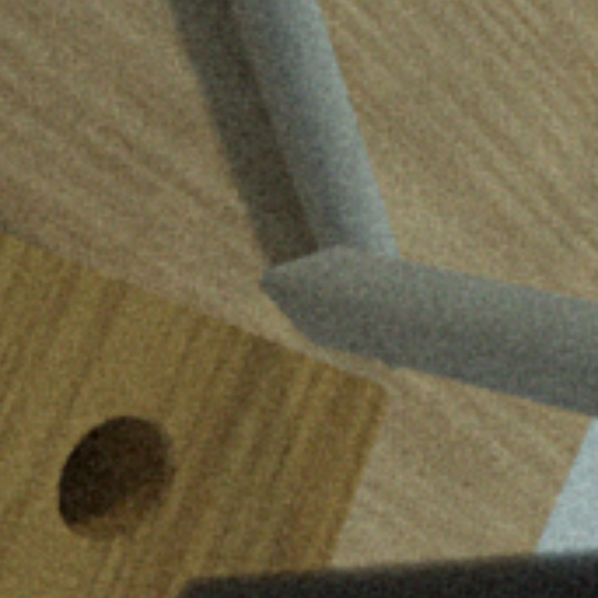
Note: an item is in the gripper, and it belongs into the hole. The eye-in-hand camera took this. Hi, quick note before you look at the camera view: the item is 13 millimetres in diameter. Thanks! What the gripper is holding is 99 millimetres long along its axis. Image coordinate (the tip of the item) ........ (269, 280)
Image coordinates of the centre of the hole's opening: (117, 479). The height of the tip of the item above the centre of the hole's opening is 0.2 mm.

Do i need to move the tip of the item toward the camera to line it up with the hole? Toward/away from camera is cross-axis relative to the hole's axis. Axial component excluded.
Yes

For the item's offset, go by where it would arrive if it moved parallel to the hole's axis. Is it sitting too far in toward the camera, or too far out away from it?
Too far out away from it

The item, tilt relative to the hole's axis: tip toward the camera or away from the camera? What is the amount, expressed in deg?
0°
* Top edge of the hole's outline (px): (140, 418)
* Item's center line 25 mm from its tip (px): (411, 315)
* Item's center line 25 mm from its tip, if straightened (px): (411, 315)
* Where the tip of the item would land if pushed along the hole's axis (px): (268, 280)
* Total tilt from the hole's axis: 0°
